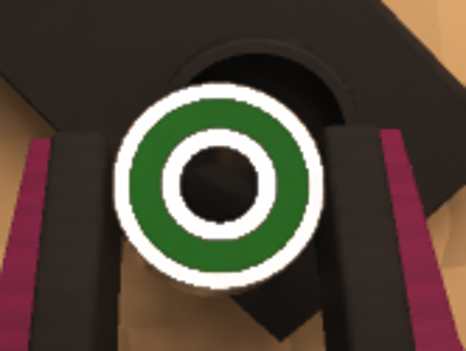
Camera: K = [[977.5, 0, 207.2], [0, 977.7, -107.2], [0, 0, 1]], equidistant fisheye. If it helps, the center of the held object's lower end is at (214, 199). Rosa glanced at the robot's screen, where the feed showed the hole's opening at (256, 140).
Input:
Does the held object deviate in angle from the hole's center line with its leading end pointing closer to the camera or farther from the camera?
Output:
farther

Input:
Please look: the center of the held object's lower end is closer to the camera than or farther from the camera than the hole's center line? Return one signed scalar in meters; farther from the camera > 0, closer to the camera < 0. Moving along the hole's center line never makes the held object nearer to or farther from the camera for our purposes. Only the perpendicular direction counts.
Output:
+0.0029

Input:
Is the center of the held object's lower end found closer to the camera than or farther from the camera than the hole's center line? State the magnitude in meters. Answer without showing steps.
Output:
farther, 0.0029 m
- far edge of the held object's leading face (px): (206, 296)
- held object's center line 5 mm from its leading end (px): (216, 192)
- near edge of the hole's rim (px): (266, 53)
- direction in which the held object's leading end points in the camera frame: [-0.04, 0.46, 0.89]
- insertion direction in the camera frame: [0.06, -0.05, 1.00]
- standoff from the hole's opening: 0.0151 m
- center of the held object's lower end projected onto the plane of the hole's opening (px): (221, 158)
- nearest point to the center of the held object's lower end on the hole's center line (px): (254, 180)
